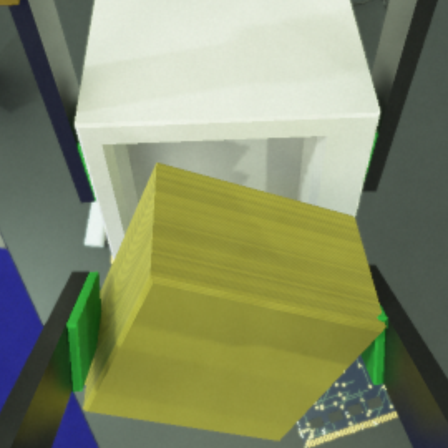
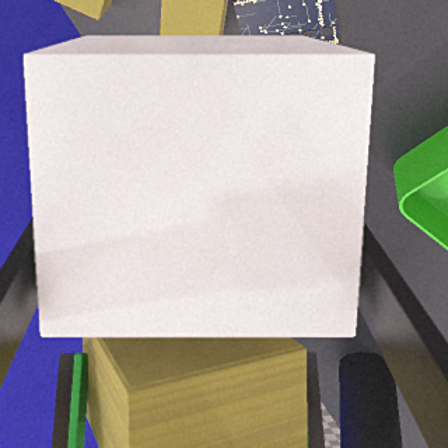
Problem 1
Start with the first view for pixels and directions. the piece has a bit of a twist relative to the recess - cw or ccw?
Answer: cw

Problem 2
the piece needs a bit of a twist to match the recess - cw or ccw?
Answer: ccw

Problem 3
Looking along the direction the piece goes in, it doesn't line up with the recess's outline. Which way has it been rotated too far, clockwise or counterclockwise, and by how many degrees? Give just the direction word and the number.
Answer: clockwise 24

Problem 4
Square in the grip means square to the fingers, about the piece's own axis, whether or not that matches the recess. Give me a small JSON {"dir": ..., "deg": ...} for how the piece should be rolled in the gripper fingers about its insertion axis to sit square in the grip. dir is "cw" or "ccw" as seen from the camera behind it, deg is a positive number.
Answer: {"dir": "ccw", "deg": 22}

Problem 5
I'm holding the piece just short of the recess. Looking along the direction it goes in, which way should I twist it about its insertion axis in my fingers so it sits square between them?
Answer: Counterclockwise

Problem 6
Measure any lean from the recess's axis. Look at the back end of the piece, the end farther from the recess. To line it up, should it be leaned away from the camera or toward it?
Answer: Away

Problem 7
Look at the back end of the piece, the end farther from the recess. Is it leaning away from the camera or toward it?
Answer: Toward it

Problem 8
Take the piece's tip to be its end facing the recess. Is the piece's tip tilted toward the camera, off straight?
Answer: No.

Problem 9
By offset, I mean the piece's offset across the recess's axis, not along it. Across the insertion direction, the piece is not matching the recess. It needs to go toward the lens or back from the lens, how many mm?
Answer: Back from the lens, 3 mm.

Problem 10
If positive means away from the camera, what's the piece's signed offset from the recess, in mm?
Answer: -3 mm
